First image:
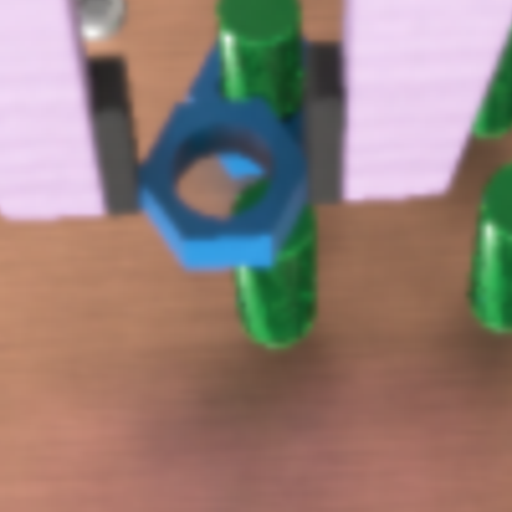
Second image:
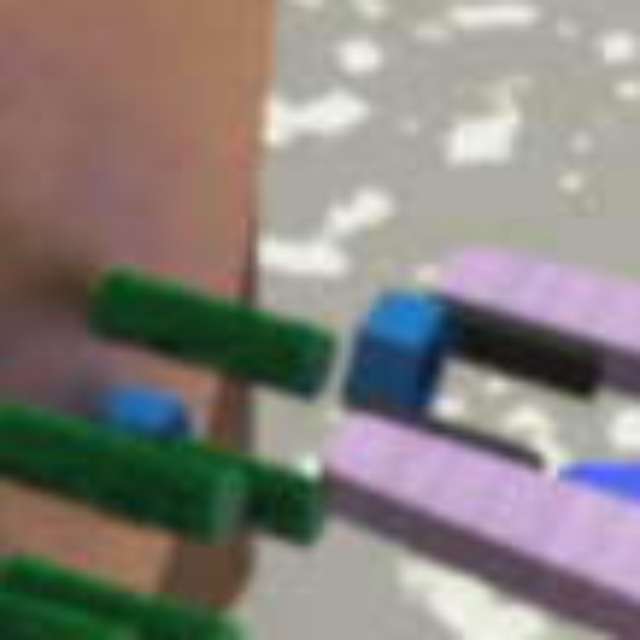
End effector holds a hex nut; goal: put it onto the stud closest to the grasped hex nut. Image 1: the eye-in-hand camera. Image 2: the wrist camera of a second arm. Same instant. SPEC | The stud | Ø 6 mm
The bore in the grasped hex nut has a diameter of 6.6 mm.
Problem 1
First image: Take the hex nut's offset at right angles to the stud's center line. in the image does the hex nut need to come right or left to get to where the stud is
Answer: right

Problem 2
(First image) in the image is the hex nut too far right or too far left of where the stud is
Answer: too far left

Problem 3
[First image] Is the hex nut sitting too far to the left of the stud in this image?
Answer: Yes
